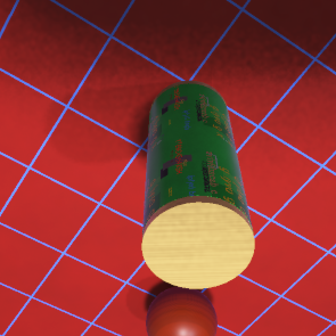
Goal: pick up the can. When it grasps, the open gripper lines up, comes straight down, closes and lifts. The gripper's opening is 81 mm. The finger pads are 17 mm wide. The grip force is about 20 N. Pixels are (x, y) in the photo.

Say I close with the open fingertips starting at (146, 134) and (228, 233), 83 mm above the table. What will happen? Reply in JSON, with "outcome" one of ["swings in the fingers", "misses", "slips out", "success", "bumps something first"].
{"outcome": "success"}
